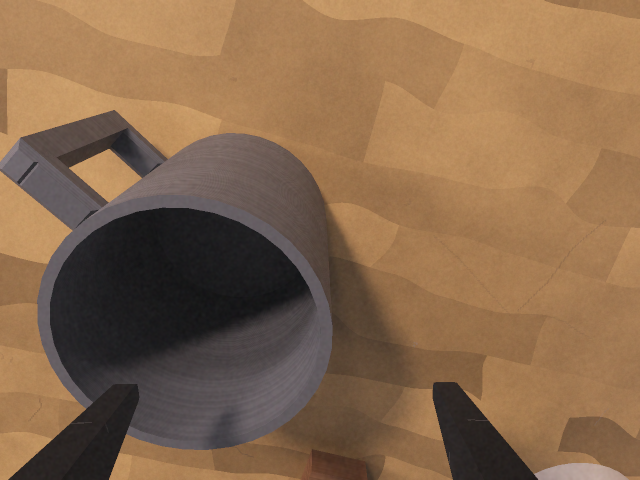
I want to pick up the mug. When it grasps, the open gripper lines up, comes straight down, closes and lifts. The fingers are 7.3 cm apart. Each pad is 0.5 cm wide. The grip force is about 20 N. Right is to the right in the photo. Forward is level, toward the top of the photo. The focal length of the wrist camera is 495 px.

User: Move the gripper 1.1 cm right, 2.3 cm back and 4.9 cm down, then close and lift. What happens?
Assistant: It's held firmly, and lifts cleanly.

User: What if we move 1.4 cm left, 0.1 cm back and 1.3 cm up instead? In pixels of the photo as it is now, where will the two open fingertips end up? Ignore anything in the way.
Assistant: (58, 433) and (384, 430)

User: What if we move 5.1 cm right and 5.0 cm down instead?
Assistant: (337, 296) and (550, 295)
